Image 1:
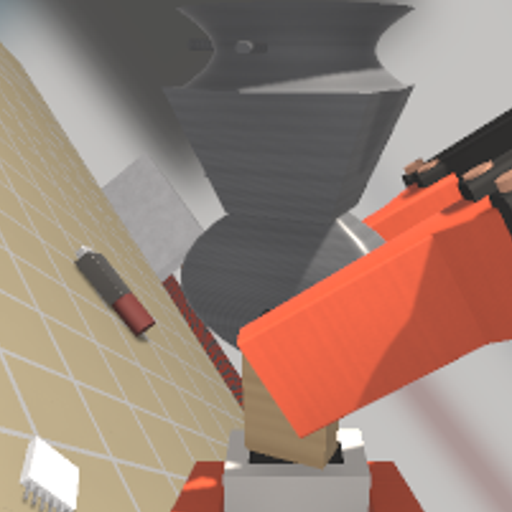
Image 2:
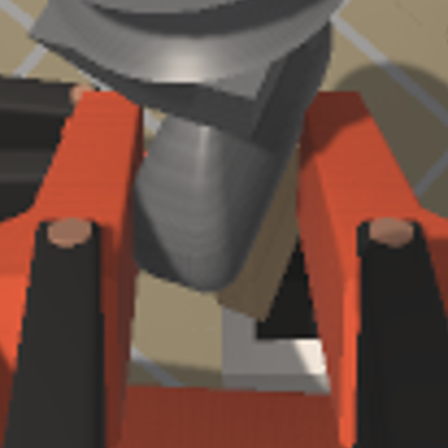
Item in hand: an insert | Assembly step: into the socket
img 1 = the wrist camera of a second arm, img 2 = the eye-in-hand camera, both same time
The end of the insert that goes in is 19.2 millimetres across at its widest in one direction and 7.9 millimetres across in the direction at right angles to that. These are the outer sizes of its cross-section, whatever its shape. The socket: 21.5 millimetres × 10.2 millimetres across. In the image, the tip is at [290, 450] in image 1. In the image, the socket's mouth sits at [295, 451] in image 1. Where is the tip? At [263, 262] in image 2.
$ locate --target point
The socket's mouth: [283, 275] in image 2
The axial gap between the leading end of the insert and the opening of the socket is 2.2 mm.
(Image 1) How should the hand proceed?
Swing the insert's tail end 5° away from the viewer, pivoting on its tip. Roll it 24° anticlockwise, as seen from its tail end. Move the insert 1 mm to the right and 3 mm away from the viewer. Then push it straight in.

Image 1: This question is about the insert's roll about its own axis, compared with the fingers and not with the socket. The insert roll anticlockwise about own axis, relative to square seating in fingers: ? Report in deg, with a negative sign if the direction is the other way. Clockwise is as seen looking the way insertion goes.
-24

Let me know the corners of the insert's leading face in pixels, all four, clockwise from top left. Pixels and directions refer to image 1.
[261, 432], [334, 451], [322, 469], [247, 449]

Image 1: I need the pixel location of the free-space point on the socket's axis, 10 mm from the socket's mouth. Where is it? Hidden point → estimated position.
[296, 413]

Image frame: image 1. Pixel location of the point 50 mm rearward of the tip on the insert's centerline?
[292, 230]

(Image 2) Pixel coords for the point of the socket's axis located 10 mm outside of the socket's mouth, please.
[283, 245]

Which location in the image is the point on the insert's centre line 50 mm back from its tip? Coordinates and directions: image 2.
[226, 79]

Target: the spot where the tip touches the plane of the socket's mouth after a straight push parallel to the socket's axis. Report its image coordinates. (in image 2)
[263, 269]

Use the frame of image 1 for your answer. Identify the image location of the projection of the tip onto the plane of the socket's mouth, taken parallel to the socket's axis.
[290, 458]
